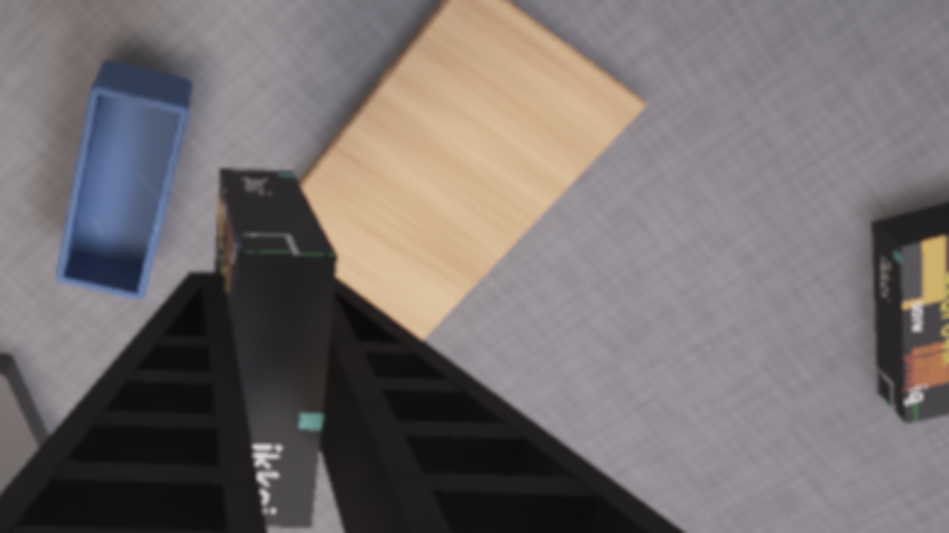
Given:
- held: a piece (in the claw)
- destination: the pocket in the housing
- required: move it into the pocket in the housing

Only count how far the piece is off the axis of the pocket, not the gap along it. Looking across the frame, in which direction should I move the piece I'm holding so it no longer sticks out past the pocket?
To the left.

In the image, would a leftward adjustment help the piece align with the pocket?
Yes

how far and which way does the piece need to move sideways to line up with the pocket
24.8 mm left

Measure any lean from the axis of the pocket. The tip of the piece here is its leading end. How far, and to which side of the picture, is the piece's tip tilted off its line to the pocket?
3° to the left

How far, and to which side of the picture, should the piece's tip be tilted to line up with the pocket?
3° to the right

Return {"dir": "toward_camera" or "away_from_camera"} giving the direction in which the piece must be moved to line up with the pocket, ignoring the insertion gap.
{"dir": "away_from_camera"}

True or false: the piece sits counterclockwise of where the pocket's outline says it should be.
True.

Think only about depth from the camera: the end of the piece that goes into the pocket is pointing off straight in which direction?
Away from the camera

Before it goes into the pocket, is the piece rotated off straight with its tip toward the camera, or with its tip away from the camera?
It's rotated with its tip away from the camera.

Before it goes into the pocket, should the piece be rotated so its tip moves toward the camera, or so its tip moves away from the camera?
It should be rotated so its tip moves toward the camera.
